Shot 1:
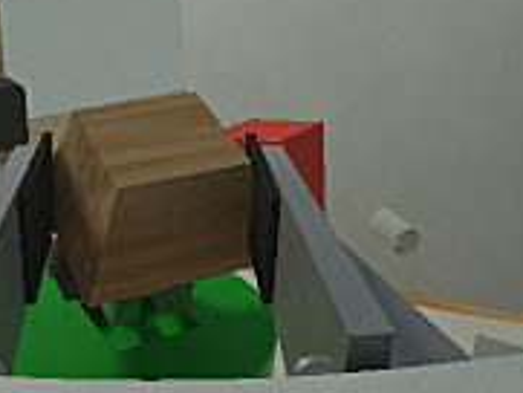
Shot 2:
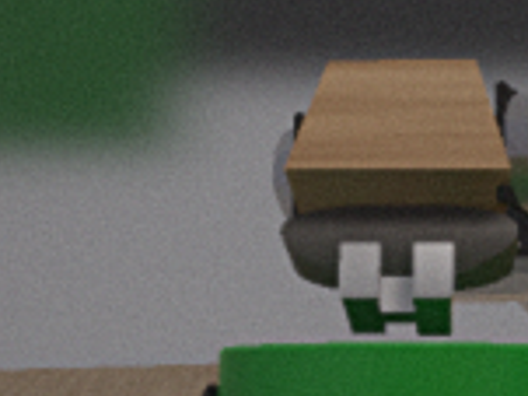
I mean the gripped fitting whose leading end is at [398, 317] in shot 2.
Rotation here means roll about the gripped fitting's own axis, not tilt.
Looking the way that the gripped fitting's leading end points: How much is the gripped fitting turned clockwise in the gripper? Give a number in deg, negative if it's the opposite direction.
-23.2
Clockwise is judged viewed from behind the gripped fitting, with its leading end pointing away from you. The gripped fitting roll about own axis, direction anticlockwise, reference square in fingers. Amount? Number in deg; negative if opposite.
23.2
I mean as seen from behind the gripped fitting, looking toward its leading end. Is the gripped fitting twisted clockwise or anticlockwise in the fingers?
anticlockwise
